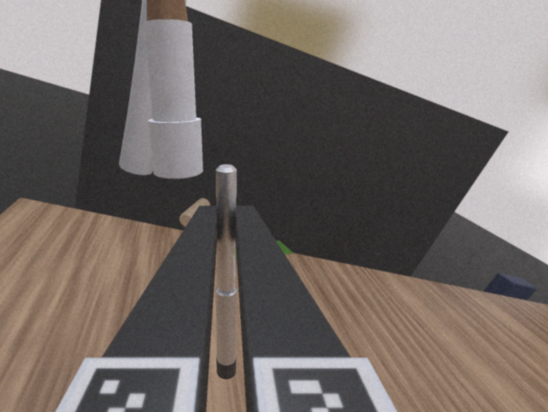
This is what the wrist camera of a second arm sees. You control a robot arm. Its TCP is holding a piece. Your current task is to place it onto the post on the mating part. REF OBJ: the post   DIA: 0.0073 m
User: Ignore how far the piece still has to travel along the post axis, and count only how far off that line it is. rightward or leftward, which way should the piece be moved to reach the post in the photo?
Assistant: rightward
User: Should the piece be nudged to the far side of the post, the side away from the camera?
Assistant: Yes
